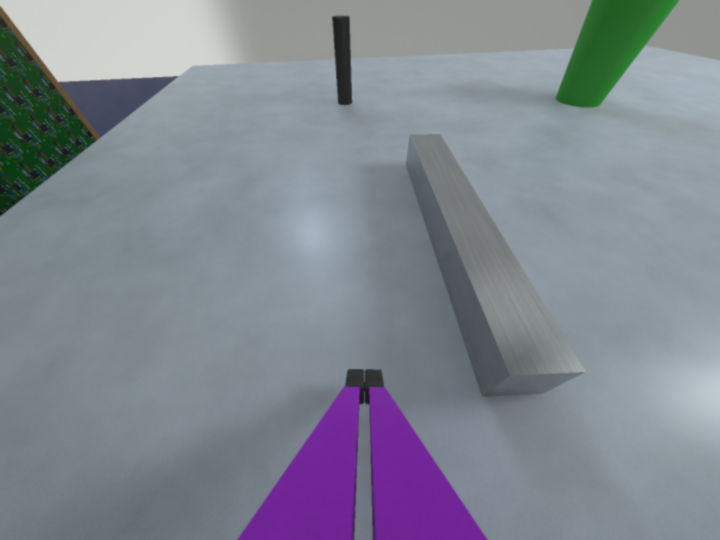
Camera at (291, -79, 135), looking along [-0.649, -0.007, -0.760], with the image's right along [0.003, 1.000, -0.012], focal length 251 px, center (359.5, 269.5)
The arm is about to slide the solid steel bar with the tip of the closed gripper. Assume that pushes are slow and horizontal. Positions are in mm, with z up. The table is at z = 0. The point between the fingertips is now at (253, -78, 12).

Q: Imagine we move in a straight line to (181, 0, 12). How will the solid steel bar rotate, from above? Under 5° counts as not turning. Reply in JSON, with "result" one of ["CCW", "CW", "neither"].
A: {"result": "CCW"}

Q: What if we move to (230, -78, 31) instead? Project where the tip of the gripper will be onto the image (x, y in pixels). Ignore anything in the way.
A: (363, 314)

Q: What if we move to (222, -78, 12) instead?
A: (363, 318)

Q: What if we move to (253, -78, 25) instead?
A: (364, 366)

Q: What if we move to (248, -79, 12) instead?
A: (362, 366)
